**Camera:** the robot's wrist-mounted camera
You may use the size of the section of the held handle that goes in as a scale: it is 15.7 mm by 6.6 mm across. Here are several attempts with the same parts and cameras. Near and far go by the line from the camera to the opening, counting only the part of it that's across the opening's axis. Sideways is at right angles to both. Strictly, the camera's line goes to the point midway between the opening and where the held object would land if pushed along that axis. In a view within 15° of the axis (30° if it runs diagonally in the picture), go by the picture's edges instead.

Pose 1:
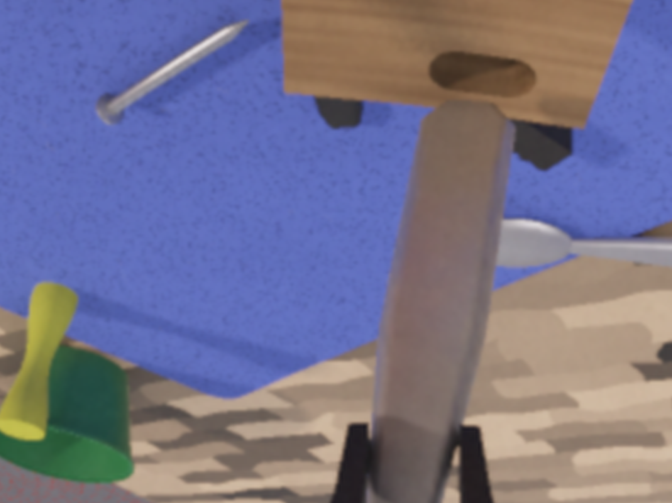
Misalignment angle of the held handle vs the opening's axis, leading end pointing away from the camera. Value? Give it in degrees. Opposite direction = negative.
-5

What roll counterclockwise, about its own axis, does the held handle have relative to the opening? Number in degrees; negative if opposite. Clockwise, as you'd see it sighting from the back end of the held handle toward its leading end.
13

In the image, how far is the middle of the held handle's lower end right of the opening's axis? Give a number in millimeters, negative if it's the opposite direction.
-1.7
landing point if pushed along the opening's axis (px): [473, 68]

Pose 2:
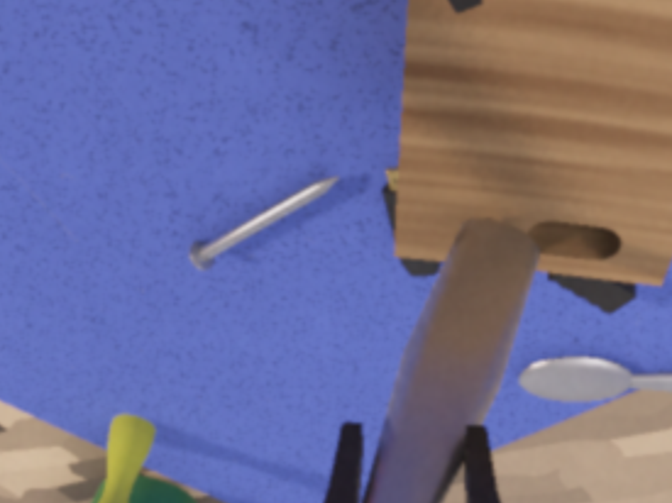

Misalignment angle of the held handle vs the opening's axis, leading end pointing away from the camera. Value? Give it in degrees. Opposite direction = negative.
16

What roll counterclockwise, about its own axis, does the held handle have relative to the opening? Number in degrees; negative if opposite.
-11

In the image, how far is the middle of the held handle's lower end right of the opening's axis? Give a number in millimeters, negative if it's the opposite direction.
-13.4
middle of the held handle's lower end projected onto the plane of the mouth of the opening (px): [504, 219]

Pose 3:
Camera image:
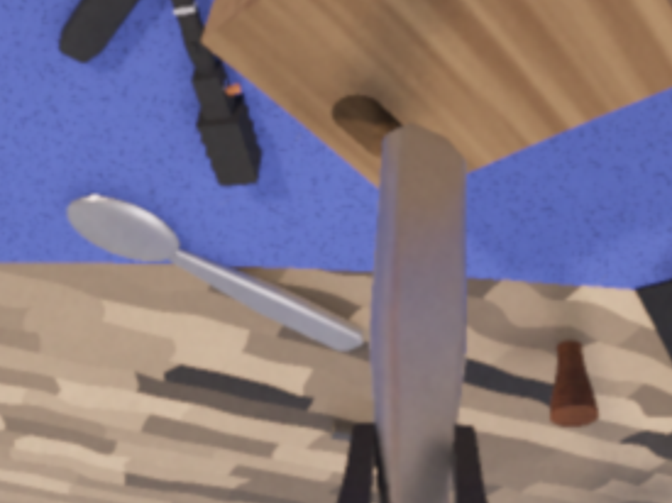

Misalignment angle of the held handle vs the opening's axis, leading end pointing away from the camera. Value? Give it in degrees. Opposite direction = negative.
0

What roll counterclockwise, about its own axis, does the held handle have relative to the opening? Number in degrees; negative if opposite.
22

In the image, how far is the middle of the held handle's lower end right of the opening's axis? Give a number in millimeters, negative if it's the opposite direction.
9.4
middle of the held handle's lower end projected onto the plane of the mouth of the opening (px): [426, 102]

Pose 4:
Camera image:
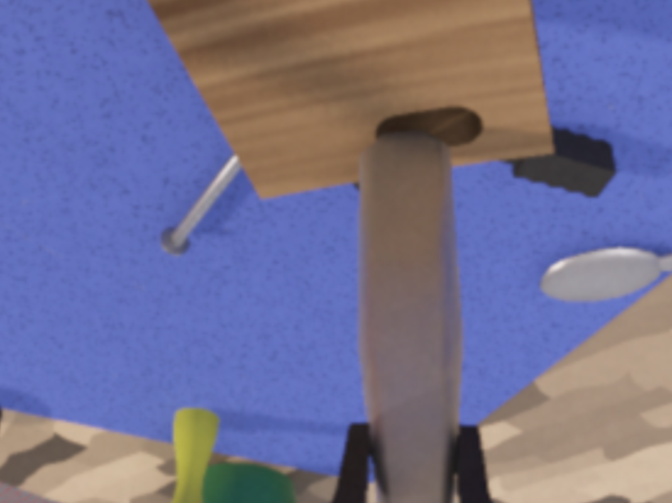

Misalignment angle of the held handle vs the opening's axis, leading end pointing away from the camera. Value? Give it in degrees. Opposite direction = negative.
0

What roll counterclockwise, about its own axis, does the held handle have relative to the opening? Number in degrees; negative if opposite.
-8

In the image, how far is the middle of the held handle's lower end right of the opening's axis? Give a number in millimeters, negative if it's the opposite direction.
-4.2
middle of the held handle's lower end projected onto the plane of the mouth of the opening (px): [404, 138]

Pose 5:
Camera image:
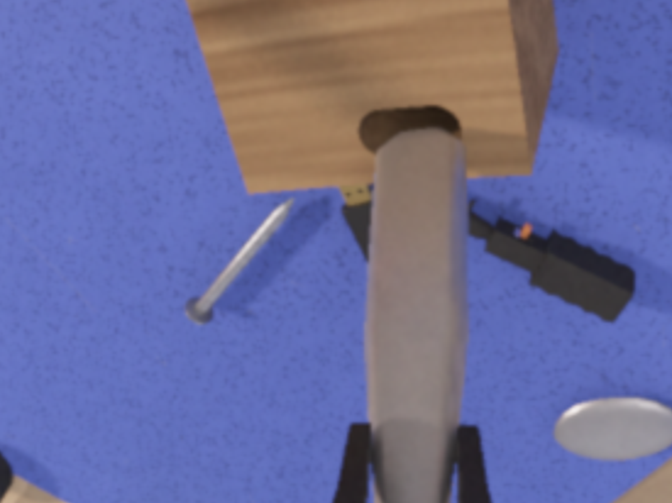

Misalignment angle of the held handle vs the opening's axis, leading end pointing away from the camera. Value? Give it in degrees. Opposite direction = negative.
-13

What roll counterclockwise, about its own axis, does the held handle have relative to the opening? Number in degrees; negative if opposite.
-1

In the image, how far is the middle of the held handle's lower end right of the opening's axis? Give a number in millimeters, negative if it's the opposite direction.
2.3
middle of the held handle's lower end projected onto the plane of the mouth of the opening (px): [424, 131]

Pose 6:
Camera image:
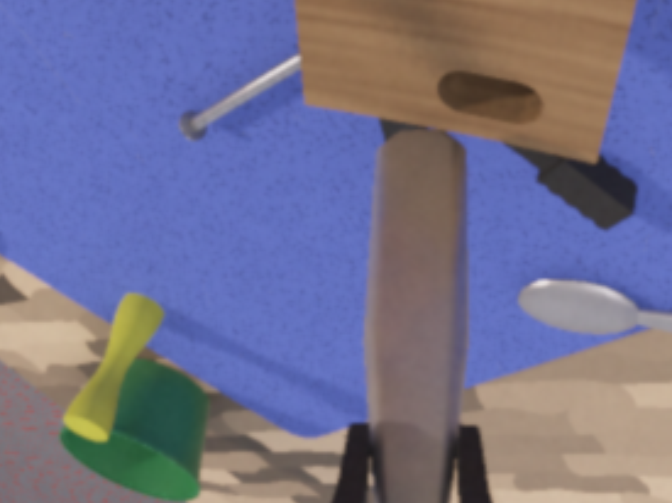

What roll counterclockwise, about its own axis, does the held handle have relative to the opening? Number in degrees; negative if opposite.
7

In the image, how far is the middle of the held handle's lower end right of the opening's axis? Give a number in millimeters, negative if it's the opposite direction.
-8.7
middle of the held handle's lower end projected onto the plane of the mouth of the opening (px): [433, 108]

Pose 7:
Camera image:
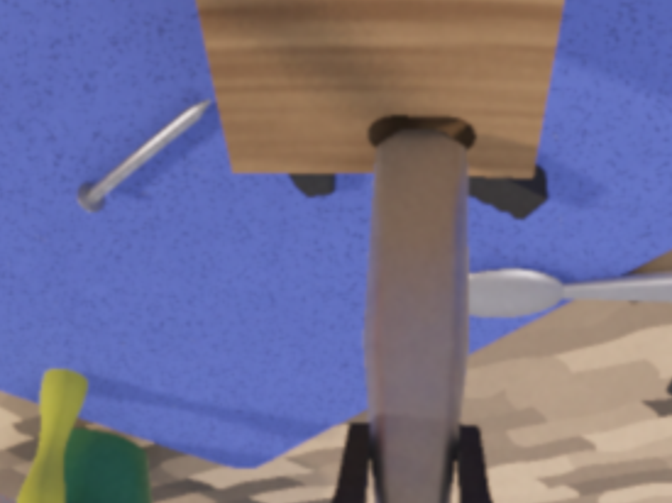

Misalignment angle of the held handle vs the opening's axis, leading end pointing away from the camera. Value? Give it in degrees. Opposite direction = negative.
0

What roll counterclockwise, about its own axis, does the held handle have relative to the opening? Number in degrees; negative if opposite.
0

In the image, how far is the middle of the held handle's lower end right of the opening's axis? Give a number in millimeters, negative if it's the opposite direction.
0.0
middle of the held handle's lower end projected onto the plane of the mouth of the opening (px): [421, 135]
